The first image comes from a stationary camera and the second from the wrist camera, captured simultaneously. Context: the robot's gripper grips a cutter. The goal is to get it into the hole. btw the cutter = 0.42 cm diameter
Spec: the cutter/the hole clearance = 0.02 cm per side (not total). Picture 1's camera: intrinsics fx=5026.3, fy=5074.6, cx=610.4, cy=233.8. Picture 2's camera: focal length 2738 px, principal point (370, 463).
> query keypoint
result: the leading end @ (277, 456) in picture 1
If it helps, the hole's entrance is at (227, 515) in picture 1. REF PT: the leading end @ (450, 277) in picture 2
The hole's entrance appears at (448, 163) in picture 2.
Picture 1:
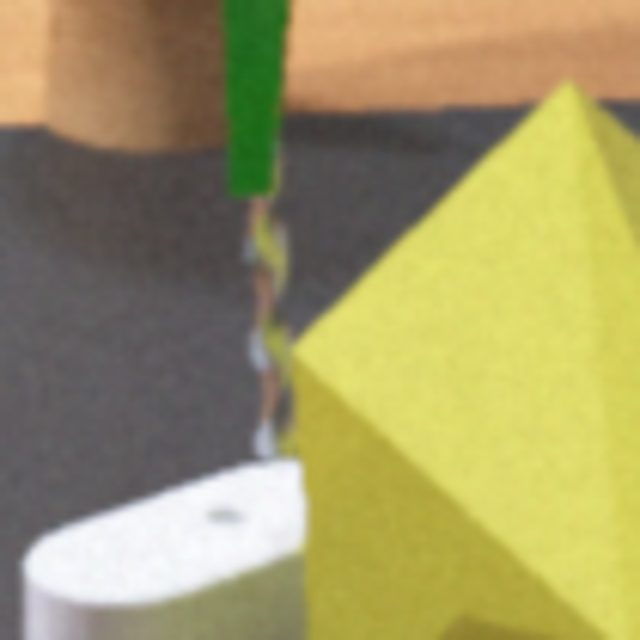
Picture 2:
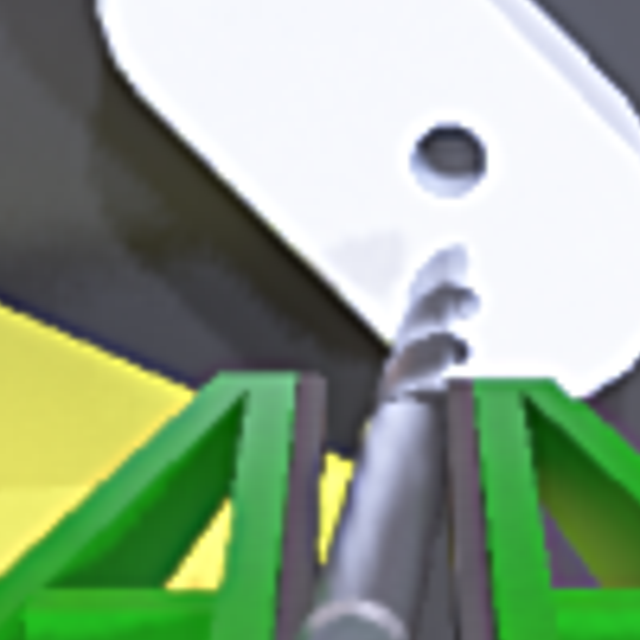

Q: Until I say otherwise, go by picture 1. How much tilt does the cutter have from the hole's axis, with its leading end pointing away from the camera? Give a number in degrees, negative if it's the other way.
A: +3
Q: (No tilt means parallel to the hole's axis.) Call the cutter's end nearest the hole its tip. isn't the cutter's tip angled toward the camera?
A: no
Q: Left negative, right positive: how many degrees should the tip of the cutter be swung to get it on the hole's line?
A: -3°
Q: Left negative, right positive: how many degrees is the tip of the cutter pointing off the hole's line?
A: 3°
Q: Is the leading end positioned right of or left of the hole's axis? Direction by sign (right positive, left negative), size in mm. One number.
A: +5
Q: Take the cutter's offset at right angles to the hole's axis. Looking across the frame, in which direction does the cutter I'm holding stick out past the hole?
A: To the right.
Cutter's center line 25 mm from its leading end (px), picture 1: (264, 225)
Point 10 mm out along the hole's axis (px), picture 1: (228, 423)
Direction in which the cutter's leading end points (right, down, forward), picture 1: [0.02, 0.91, 0.40]
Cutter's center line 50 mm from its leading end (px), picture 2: (377, 561)
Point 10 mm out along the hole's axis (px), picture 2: (447, 207)
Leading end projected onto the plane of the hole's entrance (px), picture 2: (450, 246)
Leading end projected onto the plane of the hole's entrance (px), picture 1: (277, 516)
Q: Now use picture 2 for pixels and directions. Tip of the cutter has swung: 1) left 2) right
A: 2
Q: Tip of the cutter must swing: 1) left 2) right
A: 1
